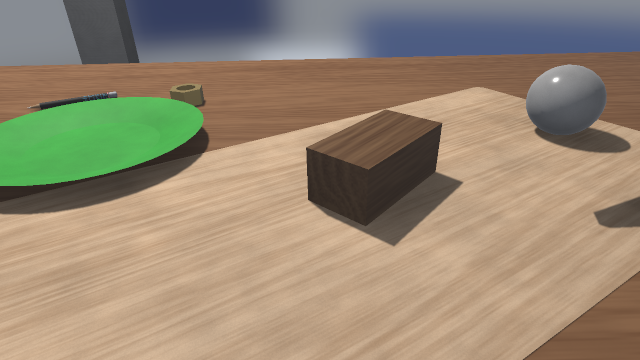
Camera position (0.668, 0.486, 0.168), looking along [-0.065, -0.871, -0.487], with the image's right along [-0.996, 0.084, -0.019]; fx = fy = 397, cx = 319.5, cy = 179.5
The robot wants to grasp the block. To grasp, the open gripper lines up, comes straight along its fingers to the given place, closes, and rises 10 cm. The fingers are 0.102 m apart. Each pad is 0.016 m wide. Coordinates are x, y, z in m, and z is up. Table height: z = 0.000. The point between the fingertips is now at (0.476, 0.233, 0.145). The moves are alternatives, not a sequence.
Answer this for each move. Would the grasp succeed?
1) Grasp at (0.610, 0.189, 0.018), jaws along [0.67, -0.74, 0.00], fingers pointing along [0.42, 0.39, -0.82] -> Yes.
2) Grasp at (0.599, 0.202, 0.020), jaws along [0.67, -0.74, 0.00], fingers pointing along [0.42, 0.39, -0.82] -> Yes.
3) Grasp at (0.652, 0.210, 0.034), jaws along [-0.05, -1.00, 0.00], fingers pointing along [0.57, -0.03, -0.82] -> No.
